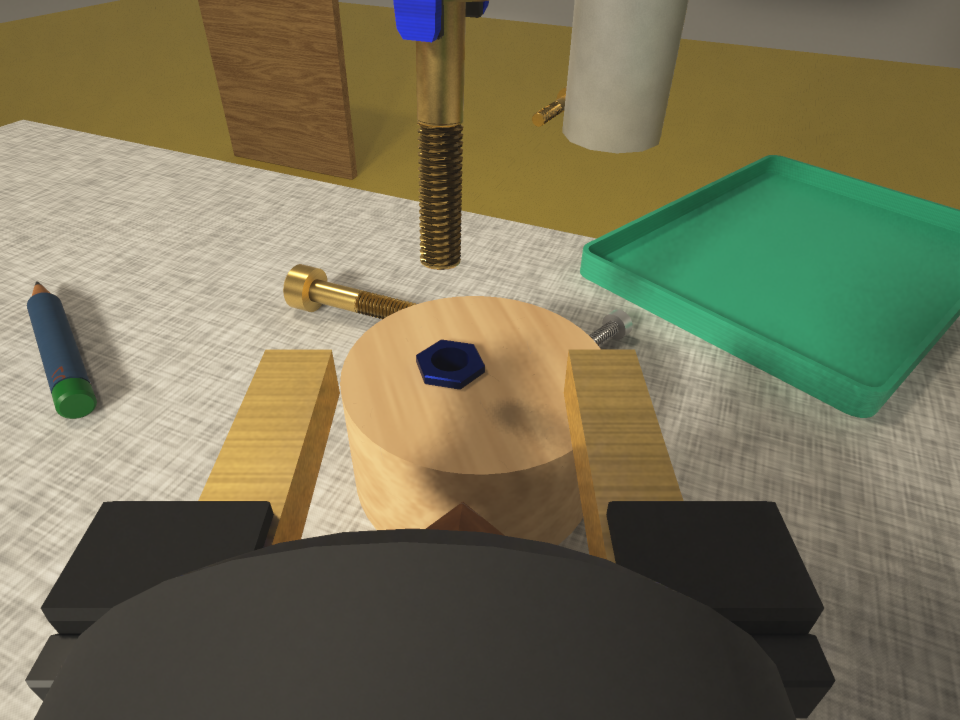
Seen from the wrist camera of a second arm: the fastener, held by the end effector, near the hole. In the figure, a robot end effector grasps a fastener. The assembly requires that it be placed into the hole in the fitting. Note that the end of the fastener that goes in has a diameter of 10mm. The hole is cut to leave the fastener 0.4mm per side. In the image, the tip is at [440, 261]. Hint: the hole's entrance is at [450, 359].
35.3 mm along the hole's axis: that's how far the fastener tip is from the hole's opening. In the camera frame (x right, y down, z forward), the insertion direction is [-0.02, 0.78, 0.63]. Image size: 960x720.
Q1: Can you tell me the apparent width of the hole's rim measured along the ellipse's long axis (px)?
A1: 38 px
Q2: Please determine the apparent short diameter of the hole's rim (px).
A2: 24 px
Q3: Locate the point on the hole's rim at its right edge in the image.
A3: [469, 358]
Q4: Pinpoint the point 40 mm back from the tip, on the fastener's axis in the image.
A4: [440, 79]
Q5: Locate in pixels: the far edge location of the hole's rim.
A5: [449, 347]
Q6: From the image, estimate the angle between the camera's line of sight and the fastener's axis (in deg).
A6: 66°
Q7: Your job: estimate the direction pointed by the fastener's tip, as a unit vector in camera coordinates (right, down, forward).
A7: [-0.04, 0.83, 0.55]
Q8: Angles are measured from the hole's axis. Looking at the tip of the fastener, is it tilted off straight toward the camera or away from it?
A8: Toward
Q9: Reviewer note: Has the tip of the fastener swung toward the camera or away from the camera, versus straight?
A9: The tip has swung 6° toward the camera.
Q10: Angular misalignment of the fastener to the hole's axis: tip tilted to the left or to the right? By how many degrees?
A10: left, 1°
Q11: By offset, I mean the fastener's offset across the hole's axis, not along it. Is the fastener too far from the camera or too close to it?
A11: Too close to the camera, by 6.6 mm.
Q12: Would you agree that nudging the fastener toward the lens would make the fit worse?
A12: Yes
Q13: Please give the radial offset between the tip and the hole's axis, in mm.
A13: 6.9 mm
